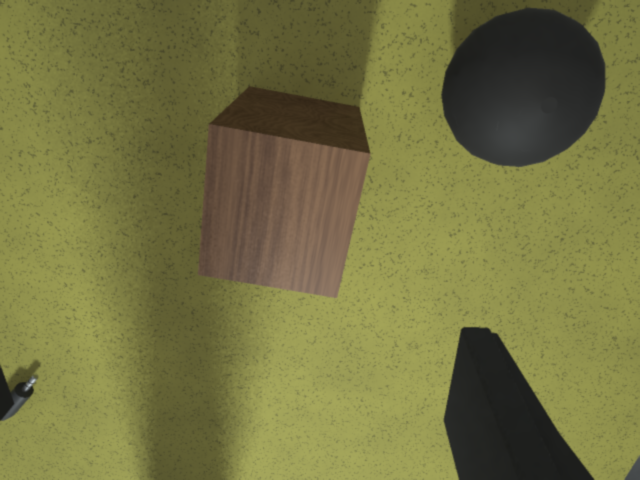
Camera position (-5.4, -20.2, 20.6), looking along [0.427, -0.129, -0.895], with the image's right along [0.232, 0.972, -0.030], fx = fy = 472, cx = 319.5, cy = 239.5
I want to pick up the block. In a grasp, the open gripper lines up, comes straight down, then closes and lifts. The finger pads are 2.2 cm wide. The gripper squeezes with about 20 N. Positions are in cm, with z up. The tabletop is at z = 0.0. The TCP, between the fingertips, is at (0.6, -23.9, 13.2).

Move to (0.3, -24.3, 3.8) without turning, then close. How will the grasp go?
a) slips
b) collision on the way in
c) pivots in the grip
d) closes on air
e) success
e

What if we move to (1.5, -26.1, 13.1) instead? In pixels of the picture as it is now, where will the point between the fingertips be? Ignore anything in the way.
(143, 411)

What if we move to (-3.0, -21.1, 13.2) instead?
(315, 179)
